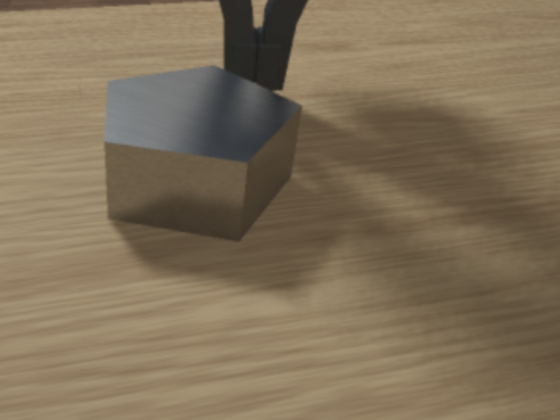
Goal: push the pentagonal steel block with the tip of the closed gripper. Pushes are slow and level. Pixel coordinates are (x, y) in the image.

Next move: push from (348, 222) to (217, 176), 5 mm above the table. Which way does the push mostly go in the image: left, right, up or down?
left

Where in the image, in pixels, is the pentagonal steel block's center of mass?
(193, 144)

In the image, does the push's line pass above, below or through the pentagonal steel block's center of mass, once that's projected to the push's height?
Through it

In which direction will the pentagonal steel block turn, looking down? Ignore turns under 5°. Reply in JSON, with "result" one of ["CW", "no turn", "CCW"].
{"result": "no turn"}
